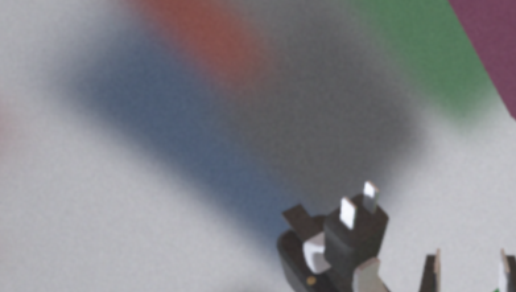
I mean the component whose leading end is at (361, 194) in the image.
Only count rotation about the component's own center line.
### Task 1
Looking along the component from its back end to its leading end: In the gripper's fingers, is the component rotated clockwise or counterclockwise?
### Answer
Clockwise

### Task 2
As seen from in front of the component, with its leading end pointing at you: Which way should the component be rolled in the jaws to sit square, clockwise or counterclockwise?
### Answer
Clockwise

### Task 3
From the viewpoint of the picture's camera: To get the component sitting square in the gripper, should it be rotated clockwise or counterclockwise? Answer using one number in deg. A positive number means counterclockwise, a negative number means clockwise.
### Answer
-8
